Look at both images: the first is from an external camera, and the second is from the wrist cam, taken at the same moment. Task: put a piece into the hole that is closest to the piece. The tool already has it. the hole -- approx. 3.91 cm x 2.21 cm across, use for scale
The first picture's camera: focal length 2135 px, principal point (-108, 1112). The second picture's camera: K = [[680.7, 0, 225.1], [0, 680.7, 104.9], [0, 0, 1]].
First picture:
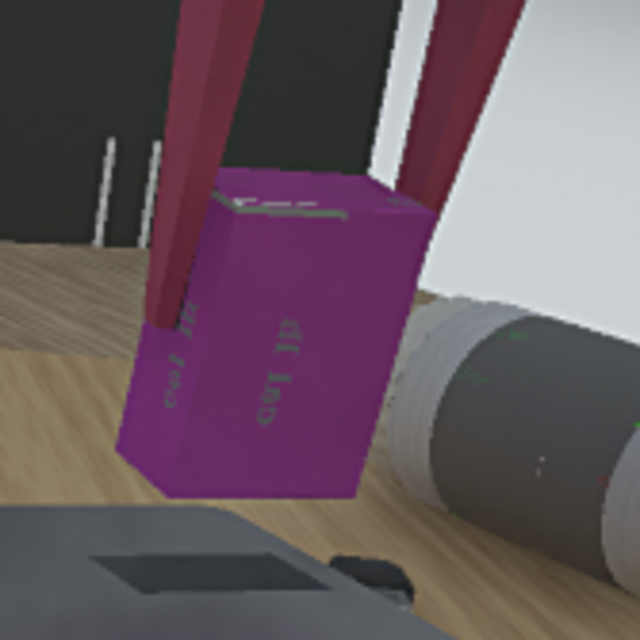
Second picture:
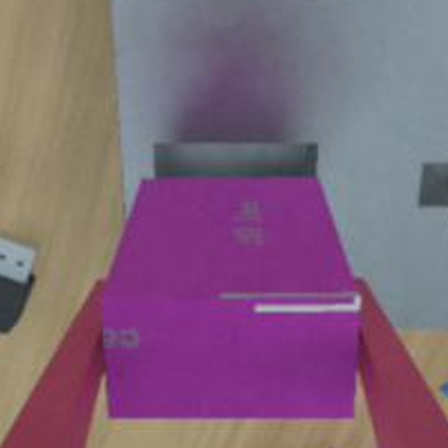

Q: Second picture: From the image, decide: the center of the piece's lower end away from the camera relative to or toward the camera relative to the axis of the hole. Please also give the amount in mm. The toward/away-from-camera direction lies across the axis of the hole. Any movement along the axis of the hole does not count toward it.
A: toward, 0.6 mm
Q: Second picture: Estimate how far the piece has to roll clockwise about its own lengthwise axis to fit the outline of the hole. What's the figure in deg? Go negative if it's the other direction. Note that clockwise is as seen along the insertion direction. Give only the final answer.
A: 1
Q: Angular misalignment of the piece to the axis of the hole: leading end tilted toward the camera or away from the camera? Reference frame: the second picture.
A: away
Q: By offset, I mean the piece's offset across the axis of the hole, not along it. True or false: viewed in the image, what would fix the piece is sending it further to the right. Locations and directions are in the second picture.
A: True
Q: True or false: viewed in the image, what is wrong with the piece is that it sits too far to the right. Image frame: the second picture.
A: False
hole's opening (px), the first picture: (209, 572)
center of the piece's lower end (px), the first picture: (234, 474)
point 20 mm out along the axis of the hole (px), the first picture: (229, 461)
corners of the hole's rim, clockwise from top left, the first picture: (85, 555), (271, 553), (333, 589), (141, 593)
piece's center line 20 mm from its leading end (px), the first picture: (263, 362)
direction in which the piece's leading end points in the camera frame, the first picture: [-0.15, 0.78, 0.61]
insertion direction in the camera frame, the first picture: [-0.10, 0.86, 0.50]
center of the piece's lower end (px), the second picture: (230, 222)
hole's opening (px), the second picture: (235, 184)
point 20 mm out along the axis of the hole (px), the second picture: (236, 230)
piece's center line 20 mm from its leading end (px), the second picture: (230, 267)
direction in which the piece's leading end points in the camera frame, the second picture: [0.01, -0.26, 0.97]
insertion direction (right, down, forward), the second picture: [0.00, -0.39, 0.92]
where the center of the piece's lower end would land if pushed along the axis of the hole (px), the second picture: (230, 182)
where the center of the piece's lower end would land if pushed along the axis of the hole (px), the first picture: (216, 573)
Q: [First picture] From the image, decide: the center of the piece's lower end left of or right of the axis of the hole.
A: right
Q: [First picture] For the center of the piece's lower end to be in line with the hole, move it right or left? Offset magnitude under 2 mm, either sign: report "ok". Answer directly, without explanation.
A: ok
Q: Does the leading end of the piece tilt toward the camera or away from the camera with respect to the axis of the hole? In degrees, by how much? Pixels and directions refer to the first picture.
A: away, 7°
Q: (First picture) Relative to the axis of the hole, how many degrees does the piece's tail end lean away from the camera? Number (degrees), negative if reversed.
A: -7
